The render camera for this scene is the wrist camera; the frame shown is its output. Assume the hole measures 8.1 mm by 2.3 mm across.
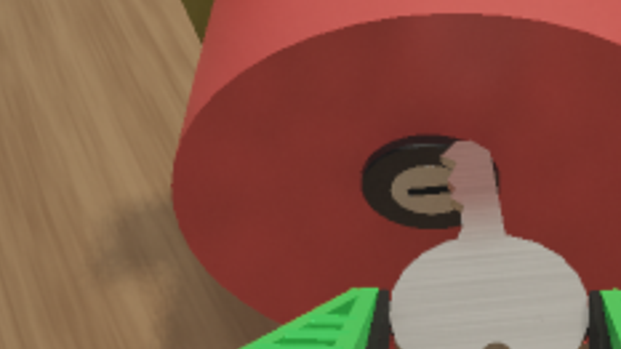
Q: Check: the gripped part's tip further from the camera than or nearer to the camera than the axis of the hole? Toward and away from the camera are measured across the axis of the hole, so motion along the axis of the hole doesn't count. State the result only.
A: nearer

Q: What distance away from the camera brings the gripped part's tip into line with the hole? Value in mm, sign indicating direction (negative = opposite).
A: +17.0

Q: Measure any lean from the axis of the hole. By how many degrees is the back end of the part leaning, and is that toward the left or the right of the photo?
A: 5°, toward the right.

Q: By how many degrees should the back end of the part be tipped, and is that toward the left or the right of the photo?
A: 5°, toward the left.

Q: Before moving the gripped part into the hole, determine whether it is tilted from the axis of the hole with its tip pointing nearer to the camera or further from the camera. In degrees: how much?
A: further, 9 degrees

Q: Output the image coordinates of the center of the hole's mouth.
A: [430, 190]

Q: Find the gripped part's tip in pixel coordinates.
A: [463, 145]

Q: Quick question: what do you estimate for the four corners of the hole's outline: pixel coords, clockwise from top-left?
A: [406, 188], [452, 184], [454, 192], [408, 196]

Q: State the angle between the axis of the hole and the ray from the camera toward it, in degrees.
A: 52 degrees

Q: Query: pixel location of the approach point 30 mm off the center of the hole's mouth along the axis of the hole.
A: [427, 341]

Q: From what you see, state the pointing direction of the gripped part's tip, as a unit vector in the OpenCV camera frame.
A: [-0.12, -0.67, 0.73]

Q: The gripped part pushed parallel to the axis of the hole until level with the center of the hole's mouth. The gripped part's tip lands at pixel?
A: [463, 126]

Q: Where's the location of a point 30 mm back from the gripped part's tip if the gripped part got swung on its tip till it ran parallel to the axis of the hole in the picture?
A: [463, 308]
